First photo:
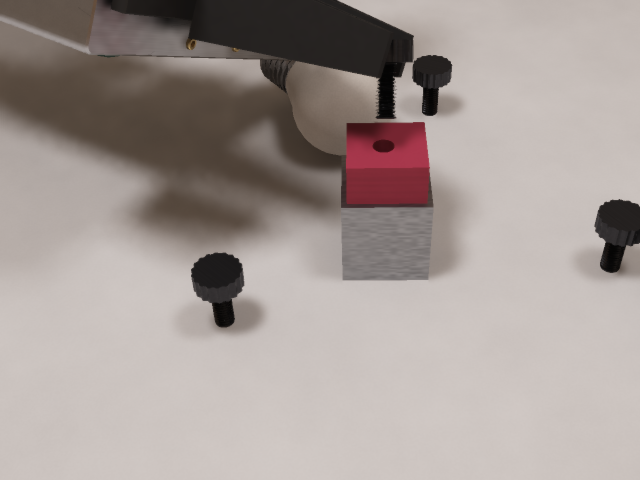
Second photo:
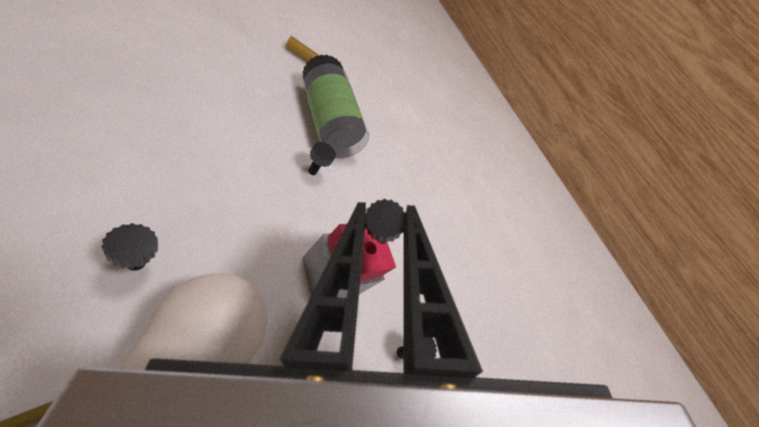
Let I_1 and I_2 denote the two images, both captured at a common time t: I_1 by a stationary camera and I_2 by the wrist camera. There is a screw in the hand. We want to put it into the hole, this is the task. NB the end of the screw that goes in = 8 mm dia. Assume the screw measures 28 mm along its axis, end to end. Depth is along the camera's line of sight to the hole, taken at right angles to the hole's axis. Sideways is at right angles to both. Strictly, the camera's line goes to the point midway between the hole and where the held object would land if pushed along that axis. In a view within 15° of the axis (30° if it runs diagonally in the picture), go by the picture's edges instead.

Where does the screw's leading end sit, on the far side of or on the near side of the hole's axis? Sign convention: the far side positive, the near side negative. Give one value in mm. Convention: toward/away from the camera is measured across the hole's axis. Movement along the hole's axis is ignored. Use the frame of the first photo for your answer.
-0.6
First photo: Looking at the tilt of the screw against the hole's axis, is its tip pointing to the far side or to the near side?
Near side
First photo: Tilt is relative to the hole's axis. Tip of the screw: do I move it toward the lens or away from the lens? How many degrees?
Away from the lens, 31°
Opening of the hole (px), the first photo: (383, 146)
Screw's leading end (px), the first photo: (386, 118)
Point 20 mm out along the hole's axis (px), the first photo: (384, 100)
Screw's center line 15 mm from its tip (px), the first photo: (386, 76)
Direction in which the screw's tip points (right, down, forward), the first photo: [0.01, 0.98, 0.18]
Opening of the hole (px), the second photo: (370, 247)
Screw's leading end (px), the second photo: (382, 237)
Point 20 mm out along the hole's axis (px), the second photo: (389, 232)
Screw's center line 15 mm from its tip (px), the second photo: (384, 227)
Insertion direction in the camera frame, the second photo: [-0.52, 0.48, 0.71]
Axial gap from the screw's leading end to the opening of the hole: 12.8 mm
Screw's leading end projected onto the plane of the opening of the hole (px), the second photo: (371, 246)
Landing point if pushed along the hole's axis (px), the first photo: (385, 147)
